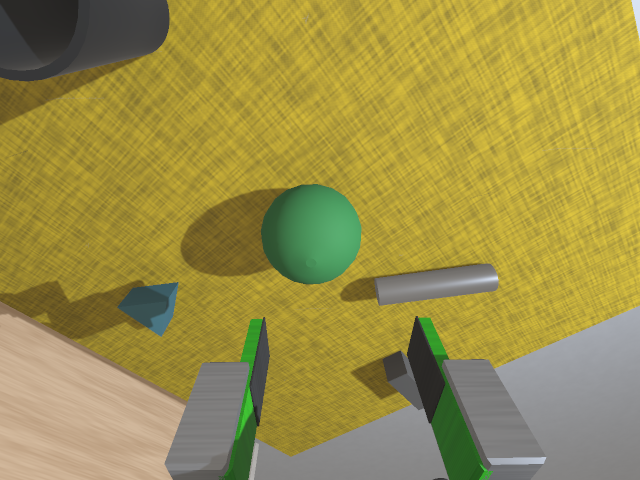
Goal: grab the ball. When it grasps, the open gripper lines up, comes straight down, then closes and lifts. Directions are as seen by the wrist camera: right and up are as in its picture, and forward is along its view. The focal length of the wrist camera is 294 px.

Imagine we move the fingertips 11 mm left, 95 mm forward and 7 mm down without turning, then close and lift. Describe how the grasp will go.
The fingers miss it, and close on air.

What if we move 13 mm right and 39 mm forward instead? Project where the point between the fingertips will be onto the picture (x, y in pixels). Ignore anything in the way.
(358, 312)

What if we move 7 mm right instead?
(356, 336)

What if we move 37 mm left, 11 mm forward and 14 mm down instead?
(256, 360)

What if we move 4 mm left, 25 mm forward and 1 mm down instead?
(327, 321)
